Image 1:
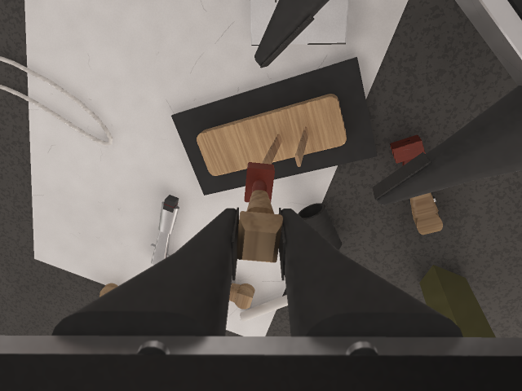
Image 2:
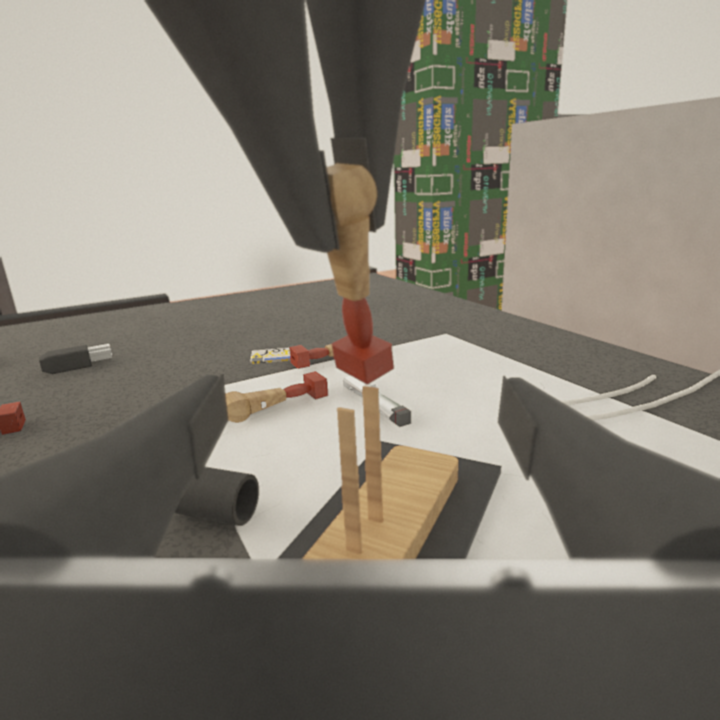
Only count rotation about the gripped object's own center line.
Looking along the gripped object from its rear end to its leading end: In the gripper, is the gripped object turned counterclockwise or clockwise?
clockwise
